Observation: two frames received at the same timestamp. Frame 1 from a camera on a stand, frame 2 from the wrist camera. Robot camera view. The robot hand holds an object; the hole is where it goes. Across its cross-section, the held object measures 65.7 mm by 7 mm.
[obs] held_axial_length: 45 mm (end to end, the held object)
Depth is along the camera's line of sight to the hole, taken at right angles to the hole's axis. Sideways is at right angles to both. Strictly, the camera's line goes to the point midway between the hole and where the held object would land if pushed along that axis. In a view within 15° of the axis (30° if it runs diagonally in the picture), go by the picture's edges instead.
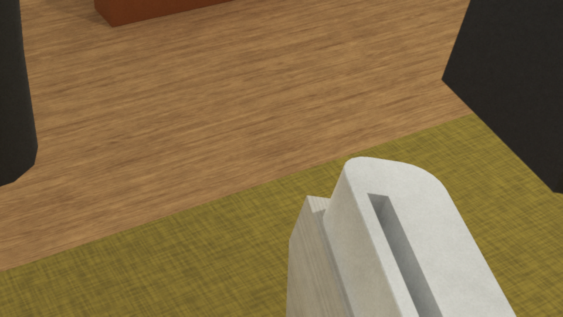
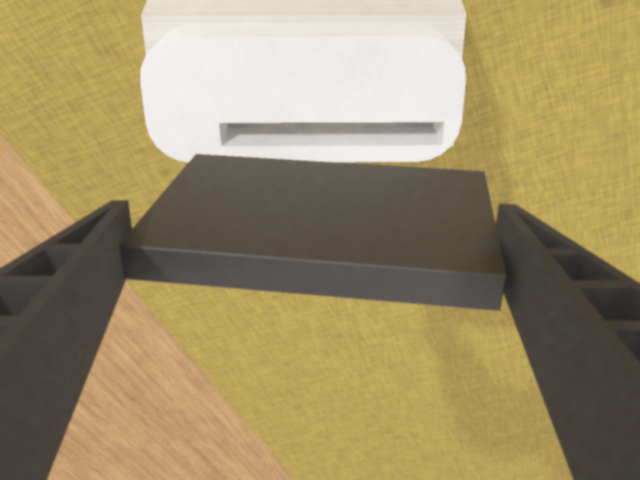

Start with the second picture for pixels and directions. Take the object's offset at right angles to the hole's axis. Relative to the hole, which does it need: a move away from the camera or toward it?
away
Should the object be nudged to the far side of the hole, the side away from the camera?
Yes
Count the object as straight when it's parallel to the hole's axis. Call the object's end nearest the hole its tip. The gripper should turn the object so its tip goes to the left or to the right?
So the tip goes to the left.
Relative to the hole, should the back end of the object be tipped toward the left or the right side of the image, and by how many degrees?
Toward the right side, 8 degrees
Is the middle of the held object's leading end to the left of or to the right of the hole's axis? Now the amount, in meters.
Right, 0.0005 m
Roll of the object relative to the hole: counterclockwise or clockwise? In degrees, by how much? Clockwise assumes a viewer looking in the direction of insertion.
Clockwise, 1°
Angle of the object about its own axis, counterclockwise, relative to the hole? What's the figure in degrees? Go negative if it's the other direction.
-1
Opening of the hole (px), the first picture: (409, 266)
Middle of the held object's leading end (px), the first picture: (501, 130)
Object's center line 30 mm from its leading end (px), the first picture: (547, 17)
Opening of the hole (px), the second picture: (331, 134)
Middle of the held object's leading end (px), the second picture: (336, 175)
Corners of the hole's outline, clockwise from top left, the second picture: (218, 122), (444, 121), (442, 145), (220, 146)
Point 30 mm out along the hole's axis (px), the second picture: (334, 172)
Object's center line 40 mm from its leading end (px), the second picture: (310, 262)
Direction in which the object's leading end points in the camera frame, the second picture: [0.14, -0.46, 0.87]
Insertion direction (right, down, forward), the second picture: [0.00, -0.46, 0.89]
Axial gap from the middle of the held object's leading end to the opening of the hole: 0.0474 m
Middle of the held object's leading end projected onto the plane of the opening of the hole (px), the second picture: (332, 114)
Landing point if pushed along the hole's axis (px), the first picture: (428, 269)
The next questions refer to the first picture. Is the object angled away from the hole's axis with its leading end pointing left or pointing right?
Right
